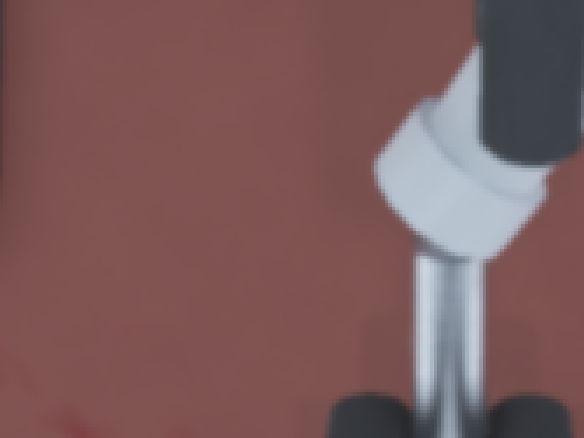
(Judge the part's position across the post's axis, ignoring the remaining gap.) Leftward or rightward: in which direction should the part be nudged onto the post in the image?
Rightward
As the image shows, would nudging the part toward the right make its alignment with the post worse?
No
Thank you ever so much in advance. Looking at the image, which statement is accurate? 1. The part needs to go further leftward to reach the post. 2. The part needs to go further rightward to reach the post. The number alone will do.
2
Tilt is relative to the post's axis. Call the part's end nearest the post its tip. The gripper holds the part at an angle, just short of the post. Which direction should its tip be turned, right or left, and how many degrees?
Right, 34 degrees
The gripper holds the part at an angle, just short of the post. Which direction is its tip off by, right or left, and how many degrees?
Left, 34 degrees
